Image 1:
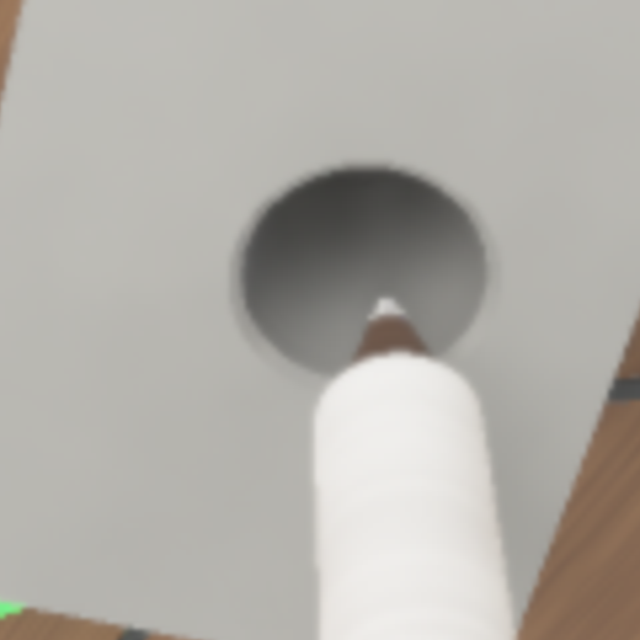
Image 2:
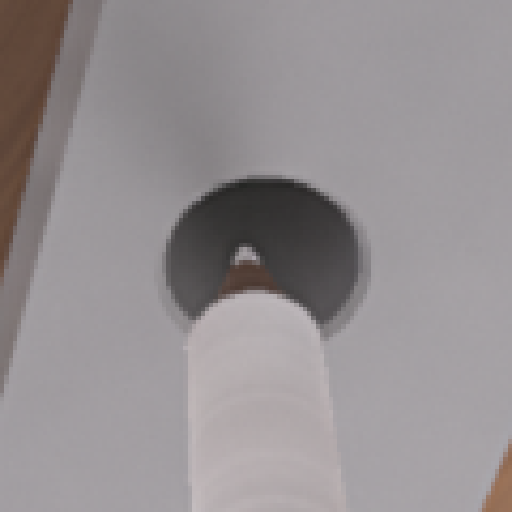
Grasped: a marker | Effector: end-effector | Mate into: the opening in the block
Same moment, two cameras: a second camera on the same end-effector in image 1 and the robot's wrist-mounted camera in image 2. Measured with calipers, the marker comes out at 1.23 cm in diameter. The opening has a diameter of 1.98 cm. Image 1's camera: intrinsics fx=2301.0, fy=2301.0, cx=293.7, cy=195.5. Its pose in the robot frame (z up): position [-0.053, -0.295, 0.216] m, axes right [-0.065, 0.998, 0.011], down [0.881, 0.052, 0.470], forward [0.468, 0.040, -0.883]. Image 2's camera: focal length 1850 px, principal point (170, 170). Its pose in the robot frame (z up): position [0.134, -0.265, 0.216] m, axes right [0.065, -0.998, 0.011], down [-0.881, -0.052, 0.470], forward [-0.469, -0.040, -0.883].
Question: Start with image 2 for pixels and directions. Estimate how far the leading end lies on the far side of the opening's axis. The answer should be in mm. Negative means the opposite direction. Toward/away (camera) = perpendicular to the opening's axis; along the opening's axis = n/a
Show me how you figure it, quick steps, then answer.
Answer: Image 2: leading end at (245, 252), opening at (263, 268)
Image 1: leading end at (387, 305), opening at (364, 283)
Let g be the gap along the axis, d the offset away from image 2's camera, and s the offset to the right in image 2
s ≈ -1.6 mm
In image 2 it looks -1.7 mm out along the axis: 0.52 g + 0.85 d + 0.01 s = -1.7
In image 1 it looks 1.9 mm out along the axis: 0.5 g - 0.86 d + 0.02 s = 1.9
Solving: g = 0.2 mm, d = -2.1 mm
Answer: -2.1
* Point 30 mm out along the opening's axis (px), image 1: (381, 504)
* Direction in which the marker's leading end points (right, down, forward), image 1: [-0.01, -0.47, 0.88]
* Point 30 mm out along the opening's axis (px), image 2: (282, 449)
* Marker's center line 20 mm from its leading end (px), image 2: (255, 365)
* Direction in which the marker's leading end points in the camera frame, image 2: [-0.01, -0.47, 0.88]
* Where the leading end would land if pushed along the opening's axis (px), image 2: (245, 251)
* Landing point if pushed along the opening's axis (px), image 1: (387, 304)
